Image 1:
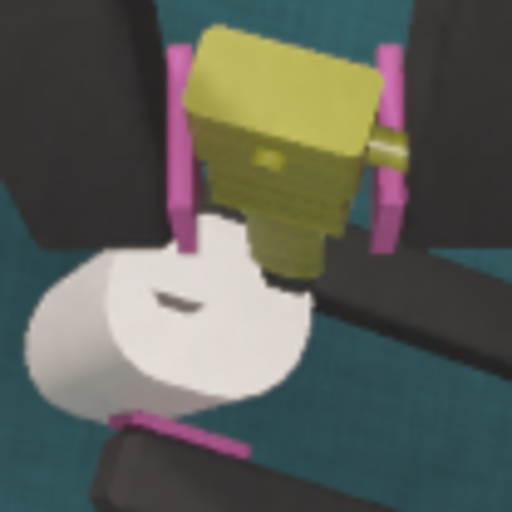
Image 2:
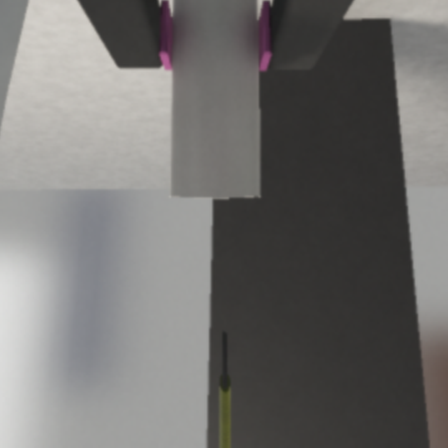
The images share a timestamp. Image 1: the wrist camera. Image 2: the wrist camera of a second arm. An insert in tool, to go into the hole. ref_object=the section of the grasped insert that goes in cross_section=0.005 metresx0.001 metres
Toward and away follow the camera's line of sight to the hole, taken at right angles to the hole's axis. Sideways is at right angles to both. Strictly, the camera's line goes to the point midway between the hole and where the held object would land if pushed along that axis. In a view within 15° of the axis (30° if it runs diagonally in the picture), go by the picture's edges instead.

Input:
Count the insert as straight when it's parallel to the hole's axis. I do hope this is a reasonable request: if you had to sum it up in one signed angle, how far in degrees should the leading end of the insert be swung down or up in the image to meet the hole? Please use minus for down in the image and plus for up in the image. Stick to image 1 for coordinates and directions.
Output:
+12°
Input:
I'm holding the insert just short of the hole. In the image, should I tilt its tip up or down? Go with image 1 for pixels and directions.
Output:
Up
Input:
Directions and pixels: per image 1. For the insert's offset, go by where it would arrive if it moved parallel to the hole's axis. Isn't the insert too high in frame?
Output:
No
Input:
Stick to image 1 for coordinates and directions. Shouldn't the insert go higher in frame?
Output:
Yes
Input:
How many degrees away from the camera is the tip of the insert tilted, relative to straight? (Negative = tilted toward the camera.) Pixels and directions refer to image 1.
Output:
13°
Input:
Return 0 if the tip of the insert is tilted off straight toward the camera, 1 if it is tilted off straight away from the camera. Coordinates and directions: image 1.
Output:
1
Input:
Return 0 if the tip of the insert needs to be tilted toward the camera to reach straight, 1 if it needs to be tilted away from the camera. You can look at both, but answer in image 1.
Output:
0
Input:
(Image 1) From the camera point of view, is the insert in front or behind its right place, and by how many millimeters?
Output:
Behind, 2.0 mm
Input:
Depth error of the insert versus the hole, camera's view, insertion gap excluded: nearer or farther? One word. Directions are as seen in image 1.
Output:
farther
